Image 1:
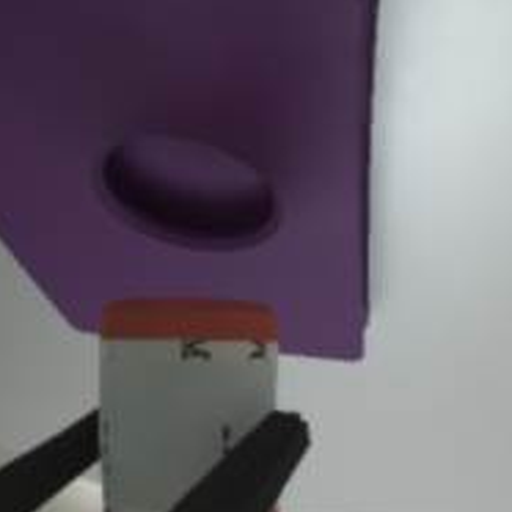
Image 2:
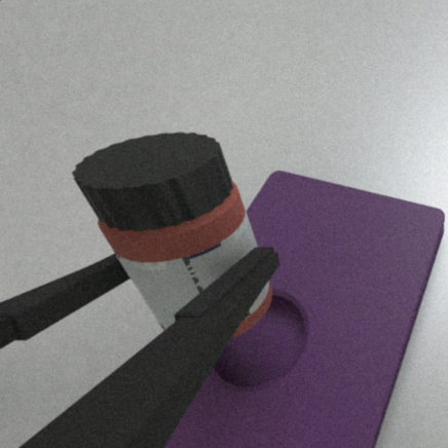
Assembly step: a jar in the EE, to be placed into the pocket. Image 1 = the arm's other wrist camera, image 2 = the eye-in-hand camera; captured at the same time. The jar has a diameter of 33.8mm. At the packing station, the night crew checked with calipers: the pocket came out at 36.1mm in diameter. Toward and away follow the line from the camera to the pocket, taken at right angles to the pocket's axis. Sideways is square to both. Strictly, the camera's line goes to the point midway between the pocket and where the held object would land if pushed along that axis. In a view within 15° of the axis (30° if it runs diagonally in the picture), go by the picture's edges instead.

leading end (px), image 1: [189, 303]
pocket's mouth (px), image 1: [184, 200]
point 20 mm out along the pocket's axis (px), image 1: [158, 294]
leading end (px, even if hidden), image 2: [221, 309]
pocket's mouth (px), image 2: [256, 336]
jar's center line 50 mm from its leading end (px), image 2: [163, 183]
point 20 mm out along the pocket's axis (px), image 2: [233, 320]
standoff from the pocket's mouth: 2.0 cm
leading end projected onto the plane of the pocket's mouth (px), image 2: [246, 327]
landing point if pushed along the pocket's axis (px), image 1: [214, 209]
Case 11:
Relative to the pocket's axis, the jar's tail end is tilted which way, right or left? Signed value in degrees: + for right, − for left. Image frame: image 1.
12
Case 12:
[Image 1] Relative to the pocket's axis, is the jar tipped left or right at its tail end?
right
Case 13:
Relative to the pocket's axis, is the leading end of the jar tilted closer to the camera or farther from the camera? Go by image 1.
closer
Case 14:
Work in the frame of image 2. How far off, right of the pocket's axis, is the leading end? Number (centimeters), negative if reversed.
-0.5
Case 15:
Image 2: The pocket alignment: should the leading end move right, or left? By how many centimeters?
right, 0.5 cm
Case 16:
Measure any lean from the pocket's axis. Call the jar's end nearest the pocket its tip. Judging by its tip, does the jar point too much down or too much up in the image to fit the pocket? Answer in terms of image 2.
down
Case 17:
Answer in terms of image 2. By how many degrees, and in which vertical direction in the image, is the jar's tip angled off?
22° down
